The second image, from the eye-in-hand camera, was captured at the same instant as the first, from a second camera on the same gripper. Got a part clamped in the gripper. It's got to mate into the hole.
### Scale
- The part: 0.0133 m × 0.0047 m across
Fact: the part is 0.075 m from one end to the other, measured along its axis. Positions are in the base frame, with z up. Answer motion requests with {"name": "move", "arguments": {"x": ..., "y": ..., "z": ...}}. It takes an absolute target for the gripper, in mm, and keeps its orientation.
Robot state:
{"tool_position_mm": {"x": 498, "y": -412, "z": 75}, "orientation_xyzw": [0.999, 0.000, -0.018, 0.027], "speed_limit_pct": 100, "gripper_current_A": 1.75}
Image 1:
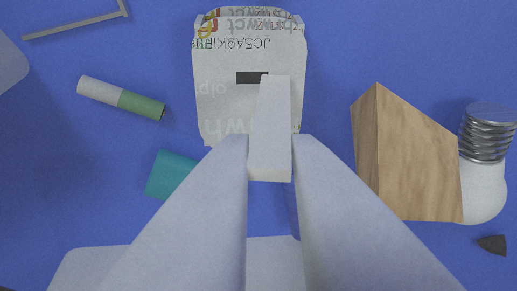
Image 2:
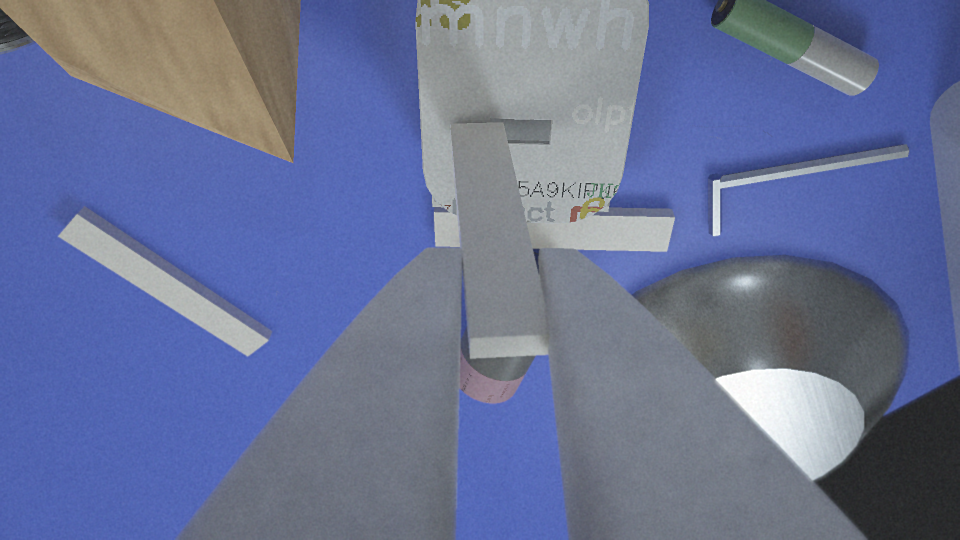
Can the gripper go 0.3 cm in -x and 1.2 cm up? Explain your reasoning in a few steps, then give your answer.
Now at {"x": 498, "y": -412, "z": 75}
Move by {"x": -3, "y": 0, "z": 12}
x: 498 - 3 = 495
y: -412 + 0 = -412
z: 75 + 12 = 87
Answer: {"name": "move", "arguments": {"x": 495, "y": -412, "z": 87}}
